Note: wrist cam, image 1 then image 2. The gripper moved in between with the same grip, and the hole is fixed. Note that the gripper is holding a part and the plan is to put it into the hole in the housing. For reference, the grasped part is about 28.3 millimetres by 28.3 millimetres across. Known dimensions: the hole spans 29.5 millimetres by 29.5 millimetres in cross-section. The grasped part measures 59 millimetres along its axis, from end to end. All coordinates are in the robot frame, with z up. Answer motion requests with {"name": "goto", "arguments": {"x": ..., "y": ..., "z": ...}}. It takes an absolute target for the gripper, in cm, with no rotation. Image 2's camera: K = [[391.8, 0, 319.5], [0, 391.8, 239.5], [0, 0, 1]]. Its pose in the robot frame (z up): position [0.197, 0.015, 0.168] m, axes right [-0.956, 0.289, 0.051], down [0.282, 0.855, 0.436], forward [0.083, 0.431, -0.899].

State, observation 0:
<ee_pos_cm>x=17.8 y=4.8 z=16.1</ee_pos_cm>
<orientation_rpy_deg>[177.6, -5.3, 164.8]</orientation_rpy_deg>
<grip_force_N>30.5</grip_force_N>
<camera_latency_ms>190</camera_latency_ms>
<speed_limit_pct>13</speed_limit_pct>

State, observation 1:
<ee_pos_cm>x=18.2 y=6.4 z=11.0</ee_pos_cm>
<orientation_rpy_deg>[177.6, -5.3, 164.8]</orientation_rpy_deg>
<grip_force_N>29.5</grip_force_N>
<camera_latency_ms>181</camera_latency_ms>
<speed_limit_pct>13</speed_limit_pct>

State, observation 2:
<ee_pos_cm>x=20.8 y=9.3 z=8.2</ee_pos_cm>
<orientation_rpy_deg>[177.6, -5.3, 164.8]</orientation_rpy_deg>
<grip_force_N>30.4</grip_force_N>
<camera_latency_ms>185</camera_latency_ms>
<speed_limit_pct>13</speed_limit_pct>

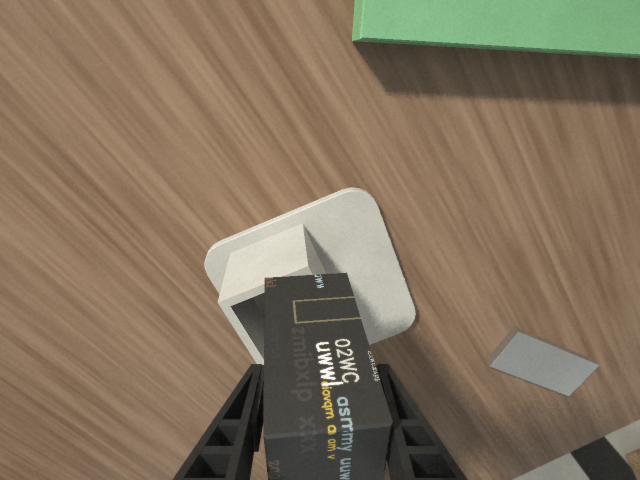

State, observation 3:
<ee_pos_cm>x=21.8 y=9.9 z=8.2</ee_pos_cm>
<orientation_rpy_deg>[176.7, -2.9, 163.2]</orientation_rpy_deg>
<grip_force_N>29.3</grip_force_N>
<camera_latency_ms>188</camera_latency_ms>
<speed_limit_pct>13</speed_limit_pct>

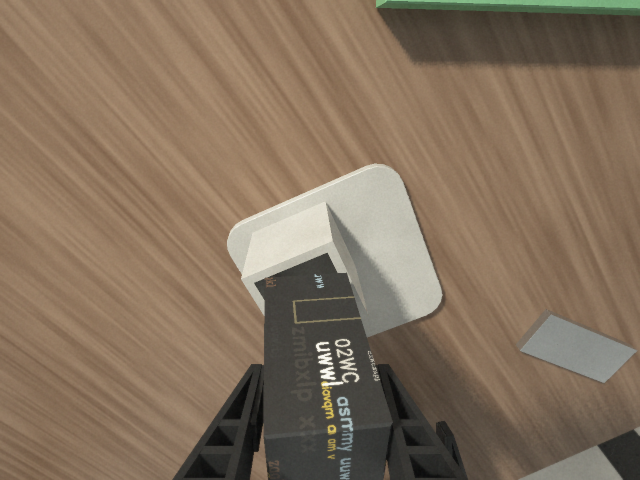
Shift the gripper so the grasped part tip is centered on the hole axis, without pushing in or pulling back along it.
{"name": "goto", "arguments": {"x": 21.8, "y": 10.0, "z": 8.2}}

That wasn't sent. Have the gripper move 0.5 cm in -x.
{"name": "goto", "arguments": {"x": 21.3, "y": 9.9, "z": 8.2}}
